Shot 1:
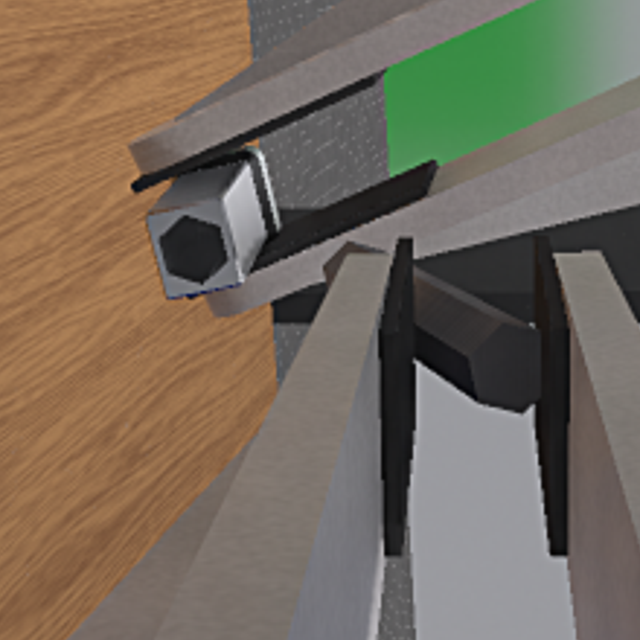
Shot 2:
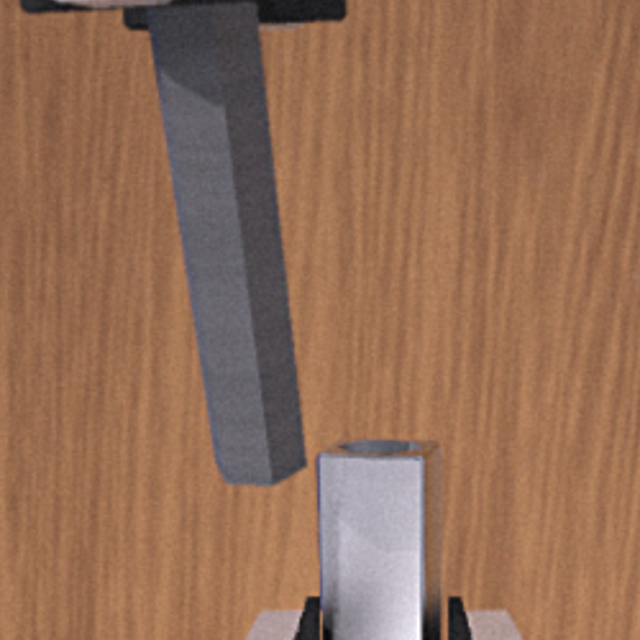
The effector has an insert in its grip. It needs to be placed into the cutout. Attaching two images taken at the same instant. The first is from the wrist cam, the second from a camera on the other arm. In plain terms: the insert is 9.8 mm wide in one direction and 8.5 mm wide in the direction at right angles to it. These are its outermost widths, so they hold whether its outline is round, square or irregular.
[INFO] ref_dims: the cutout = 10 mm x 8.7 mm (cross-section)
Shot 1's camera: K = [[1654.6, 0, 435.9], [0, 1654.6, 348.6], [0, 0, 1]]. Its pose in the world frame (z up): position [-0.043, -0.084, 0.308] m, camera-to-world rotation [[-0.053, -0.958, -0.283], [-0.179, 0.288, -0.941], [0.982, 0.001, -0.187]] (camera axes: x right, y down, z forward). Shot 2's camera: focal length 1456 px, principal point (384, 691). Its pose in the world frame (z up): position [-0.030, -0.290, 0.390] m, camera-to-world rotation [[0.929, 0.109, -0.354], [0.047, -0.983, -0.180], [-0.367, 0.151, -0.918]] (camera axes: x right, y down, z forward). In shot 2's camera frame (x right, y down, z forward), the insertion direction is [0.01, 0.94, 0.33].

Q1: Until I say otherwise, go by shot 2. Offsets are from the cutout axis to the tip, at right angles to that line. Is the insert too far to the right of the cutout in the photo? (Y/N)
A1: N

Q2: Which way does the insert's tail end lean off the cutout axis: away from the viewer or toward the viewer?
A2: Toward

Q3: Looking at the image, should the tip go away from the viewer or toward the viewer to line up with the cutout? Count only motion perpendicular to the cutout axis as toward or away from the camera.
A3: Away

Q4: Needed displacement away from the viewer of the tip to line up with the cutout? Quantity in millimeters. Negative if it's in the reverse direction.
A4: +18

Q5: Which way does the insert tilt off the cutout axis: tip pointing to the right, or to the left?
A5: Right

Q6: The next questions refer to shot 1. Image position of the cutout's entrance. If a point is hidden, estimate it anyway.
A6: (193, 250)

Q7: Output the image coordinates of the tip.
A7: (356, 275)

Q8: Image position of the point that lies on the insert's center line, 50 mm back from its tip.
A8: (472, 344)

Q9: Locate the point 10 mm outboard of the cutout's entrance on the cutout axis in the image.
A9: (181, 267)

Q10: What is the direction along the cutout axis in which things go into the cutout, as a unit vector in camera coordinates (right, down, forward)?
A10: [0.02, -0.28, 0.96]

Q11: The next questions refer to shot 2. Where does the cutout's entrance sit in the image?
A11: (380, 446)

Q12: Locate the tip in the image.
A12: (260, 464)

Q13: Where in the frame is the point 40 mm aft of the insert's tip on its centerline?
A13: (205, 46)

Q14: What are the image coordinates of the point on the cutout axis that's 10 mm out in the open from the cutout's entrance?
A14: (378, 357)

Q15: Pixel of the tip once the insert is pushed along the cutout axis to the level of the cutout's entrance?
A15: (261, 479)

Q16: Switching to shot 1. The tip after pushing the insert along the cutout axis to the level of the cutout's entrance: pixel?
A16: (356, 272)

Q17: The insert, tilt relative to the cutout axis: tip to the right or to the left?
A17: Left

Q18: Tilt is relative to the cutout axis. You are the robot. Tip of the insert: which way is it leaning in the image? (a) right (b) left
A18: b
